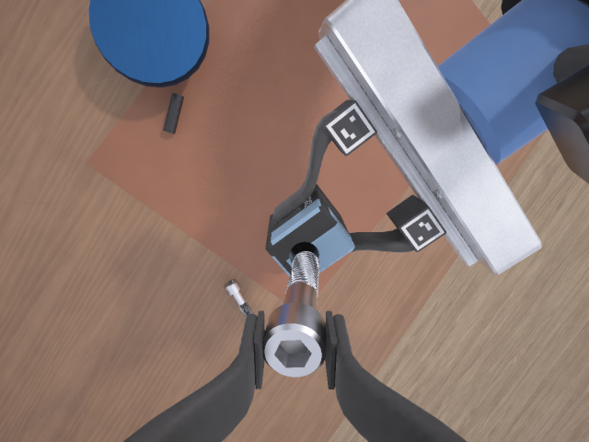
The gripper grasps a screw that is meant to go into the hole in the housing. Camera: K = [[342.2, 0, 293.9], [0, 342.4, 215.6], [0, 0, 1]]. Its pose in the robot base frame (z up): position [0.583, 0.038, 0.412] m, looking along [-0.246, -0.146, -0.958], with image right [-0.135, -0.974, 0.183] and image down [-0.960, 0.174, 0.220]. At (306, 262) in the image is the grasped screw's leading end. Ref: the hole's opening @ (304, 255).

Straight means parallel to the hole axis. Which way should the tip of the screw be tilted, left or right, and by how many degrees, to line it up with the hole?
Left, 7 degrees
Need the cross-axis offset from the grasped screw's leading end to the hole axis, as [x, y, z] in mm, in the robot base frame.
[1.8, 0.5, 0.1]
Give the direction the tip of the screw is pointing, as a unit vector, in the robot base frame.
[0.06, -0.29, -0.96]
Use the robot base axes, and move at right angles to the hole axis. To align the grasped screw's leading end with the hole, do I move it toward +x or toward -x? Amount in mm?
2 mm +x
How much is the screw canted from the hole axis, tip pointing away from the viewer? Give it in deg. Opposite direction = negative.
+1
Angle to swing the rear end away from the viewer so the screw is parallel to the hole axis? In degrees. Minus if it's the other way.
+1
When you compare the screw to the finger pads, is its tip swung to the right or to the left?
Right
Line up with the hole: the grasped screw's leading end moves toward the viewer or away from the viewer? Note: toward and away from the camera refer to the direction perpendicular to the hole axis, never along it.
Toward
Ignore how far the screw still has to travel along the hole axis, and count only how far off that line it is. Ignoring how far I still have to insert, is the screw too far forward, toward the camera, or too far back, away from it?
It's too far back.
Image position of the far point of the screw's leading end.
(307, 274)
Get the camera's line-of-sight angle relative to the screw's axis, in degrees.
26
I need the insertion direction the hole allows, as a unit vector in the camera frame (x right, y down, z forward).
[-0.02, -0.33, 0.94]
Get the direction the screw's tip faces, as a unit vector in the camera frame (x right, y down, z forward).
[0.10, -0.31, 0.94]
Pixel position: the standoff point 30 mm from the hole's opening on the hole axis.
(308, 291)
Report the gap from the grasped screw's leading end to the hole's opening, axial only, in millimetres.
4
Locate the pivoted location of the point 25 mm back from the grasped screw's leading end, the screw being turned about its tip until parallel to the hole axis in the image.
(309, 293)
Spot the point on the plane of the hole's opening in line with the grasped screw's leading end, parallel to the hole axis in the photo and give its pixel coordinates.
(305, 258)
